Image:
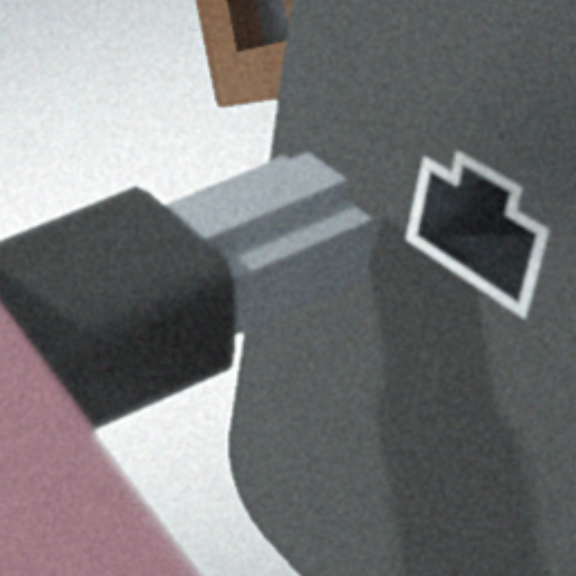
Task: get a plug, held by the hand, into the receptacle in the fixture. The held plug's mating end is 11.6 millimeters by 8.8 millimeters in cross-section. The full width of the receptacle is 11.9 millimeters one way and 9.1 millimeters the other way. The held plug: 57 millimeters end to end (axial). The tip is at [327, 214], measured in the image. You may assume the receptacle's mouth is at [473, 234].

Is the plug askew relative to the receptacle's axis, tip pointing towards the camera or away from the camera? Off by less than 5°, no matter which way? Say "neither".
Towards

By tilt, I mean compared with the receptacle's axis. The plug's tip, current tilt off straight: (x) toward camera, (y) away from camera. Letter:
x

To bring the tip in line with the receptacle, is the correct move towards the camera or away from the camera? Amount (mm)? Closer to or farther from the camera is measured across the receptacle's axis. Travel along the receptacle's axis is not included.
Towards, 7 mm

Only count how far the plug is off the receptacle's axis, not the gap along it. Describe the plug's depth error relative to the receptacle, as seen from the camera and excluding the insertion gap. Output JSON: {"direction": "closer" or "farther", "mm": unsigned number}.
{"direction": "farther", "mm": 7}

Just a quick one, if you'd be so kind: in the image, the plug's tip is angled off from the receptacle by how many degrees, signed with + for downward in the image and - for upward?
-8°

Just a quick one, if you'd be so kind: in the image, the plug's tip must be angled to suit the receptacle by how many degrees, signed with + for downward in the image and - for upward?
+8°

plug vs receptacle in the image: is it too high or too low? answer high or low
high

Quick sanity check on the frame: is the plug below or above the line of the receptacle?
Above

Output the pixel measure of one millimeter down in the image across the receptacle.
11.8

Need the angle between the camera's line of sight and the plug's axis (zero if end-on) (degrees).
59°

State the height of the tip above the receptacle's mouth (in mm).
9 mm

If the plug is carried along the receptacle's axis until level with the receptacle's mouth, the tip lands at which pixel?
[402, 196]

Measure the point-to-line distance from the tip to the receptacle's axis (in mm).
8 mm
